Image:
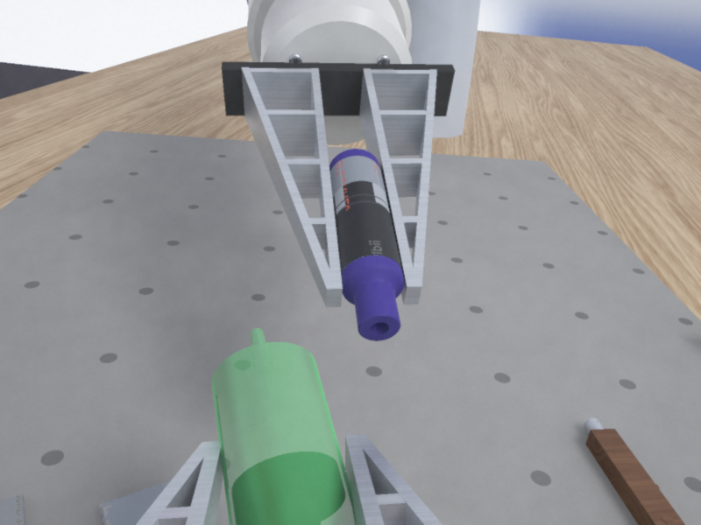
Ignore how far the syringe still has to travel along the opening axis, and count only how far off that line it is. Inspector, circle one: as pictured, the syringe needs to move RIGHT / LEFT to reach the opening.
Right
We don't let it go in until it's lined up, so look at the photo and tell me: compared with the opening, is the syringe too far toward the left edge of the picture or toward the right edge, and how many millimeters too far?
Toward the left edge, 30.3 mm
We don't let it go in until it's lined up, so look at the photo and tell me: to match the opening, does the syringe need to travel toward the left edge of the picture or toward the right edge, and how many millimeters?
Toward the right edge, 30.3 mm
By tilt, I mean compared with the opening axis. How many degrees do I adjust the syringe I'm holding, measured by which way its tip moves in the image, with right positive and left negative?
9.8°
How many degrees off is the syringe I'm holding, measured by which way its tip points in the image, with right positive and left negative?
-9.8°
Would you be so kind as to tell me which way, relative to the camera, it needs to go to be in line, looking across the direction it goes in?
Away from the camera
